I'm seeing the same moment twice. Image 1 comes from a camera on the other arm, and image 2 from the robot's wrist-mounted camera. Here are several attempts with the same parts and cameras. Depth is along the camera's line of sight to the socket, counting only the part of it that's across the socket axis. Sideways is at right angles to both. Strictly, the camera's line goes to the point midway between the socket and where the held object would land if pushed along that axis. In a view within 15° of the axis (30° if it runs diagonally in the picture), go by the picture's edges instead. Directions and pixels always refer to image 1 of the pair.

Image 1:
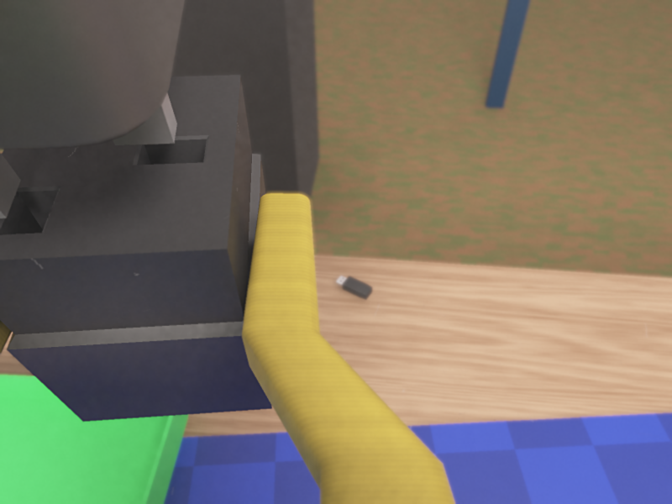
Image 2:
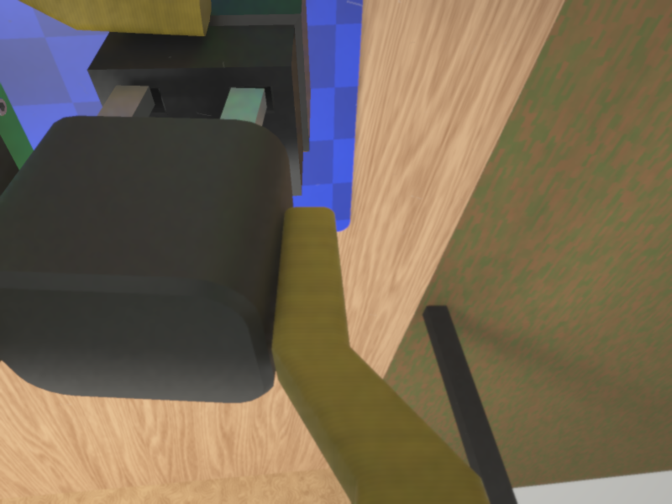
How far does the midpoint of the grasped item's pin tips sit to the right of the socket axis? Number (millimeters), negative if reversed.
-3

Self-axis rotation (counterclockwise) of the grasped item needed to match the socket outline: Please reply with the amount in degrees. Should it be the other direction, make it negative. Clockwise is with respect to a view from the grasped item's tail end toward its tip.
0
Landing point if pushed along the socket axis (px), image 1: (99, 152)
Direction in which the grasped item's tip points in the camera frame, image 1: [-0.02, 0.57, 0.82]

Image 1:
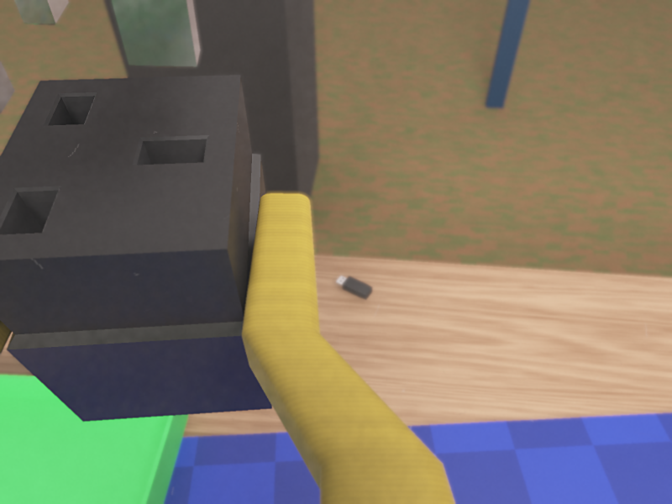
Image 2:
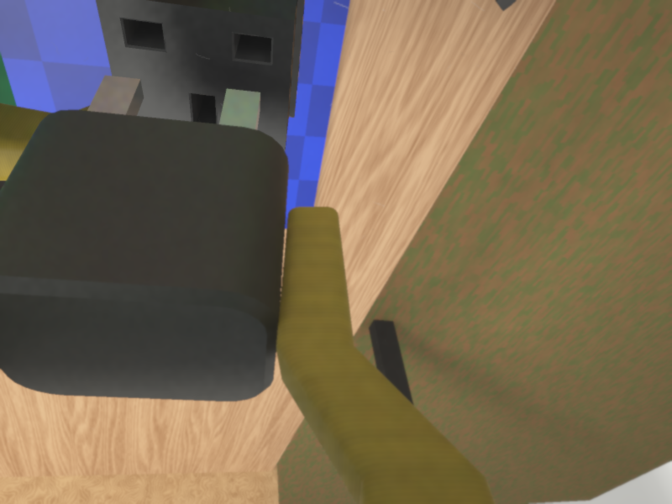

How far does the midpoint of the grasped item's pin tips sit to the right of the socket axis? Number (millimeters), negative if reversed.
2

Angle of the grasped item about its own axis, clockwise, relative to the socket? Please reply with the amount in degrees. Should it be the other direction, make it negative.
0
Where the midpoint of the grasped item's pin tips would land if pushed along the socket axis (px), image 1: (137, 151)
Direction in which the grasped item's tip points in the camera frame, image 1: [-0.07, 0.64, 0.76]

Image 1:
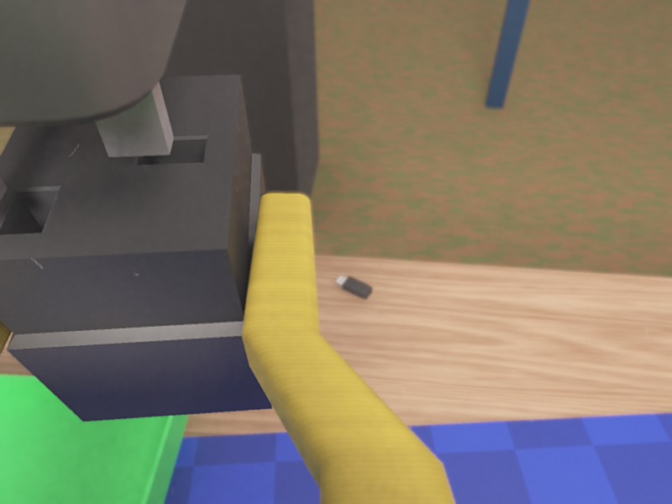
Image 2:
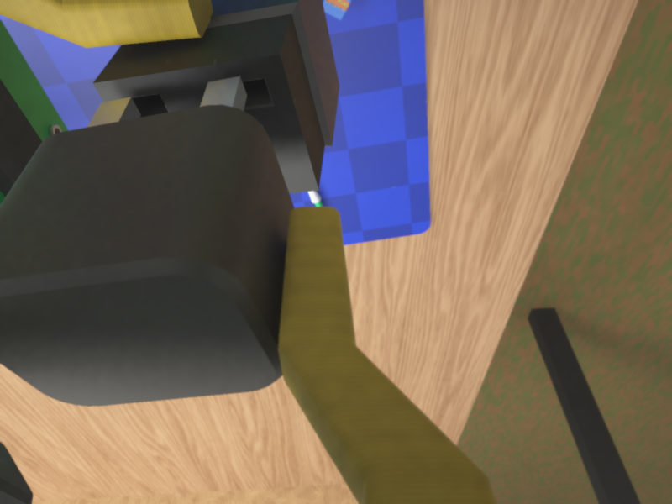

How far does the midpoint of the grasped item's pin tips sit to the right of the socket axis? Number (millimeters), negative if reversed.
-4

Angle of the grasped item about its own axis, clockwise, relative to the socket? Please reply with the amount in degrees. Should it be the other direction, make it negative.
0
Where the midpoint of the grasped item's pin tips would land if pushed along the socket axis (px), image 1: (93, 165)
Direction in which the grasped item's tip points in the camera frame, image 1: [-0.02, 0.68, 0.73]

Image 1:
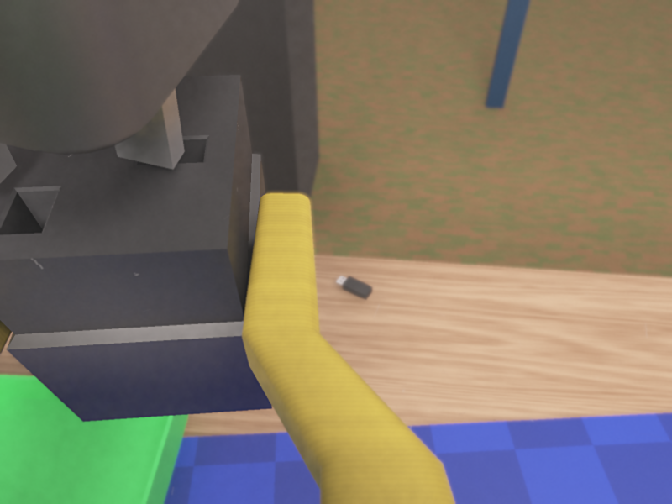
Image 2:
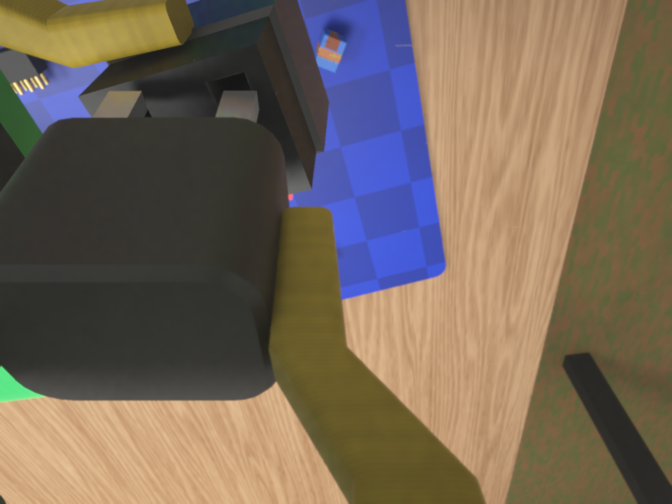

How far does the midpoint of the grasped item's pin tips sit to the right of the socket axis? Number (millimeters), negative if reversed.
-2

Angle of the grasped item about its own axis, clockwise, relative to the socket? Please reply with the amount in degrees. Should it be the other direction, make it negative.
16
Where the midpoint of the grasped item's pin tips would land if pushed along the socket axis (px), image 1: (104, 152)
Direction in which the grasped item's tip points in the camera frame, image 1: [-0.12, 0.63, 0.77]
